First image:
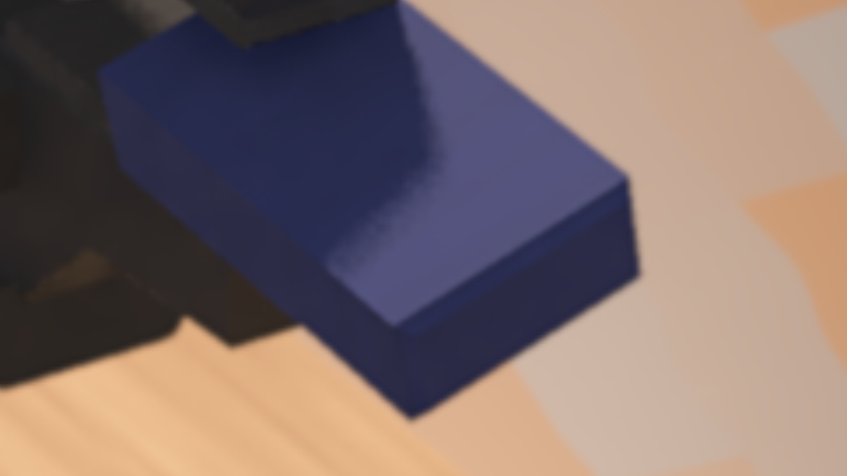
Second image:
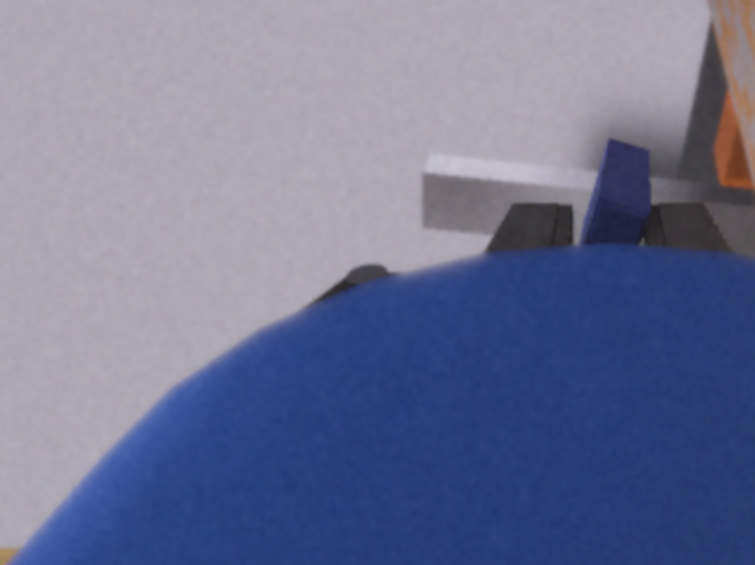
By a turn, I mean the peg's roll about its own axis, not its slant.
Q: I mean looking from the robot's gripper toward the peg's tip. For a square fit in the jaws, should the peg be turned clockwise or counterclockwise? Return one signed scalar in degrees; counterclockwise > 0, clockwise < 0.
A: 16
